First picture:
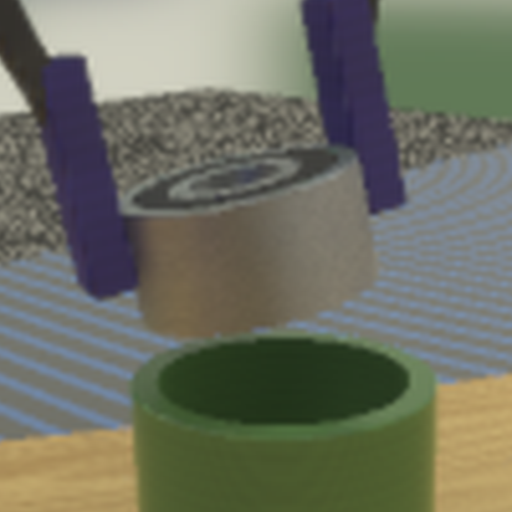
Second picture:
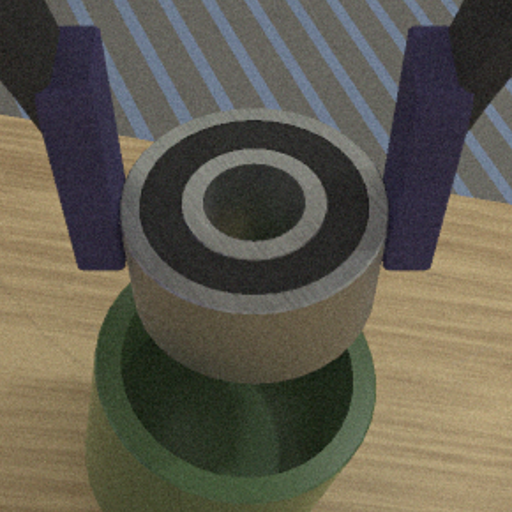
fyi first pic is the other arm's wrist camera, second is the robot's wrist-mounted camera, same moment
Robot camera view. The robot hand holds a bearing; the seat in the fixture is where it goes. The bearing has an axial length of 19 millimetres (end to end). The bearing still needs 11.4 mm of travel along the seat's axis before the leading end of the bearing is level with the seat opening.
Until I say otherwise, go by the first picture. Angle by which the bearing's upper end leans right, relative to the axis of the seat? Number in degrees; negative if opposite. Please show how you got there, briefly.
Bottom at [260, 290]
10 mm back along its center line: [246, 230]
If it were straight, that would be at [259, 228]
The difference has a component of 13.0 px left
At about 6.4 px/mm, that's 13.0 / 6.4 = 2.0 mm
Its upper end leans asin(2.0 / 10) = 12° that way, so its bottom points right
Answer: -12
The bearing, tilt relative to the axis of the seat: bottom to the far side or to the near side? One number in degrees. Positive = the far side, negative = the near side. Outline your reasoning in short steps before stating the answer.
If it were straight, the bearing would be seen about 74° from end-on
It's seen about 73° from end-on
Its upper end leans 74 - 73 = 1° to the near side, so its bottom points to the far side
Answer: 1
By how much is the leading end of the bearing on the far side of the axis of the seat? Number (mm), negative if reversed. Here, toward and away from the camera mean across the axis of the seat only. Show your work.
The first picture: bottom at [260, 290], seat at [283, 377]
The second picture: bottom at [254, 278], seat at [239, 365]
Let g be the gap along the axis, d the offset away from the first picture's camera, and s the offset to the right in the first picture
s ≈ -3.5 mm
In the first picture it looks 13.9 mm out along the axis: 0.94 g + 0.35 d = 13.9
In the second picture it looks 13.7 mm out along the axis: 0.49 g + 0.87 d - 0.05 s = 13.7
Solving: g = 11.4 mm, d = 9.1 mm
Answer: 9.1
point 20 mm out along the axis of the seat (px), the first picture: [282, 251]
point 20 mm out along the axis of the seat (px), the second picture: [264, 302]
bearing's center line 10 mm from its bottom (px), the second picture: [254, 239]
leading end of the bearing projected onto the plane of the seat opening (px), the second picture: [241, 314]
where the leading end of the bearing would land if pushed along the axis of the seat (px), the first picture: [261, 358]
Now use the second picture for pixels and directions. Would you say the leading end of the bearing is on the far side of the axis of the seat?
yes
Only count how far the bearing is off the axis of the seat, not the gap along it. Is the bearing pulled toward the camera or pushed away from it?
pushed
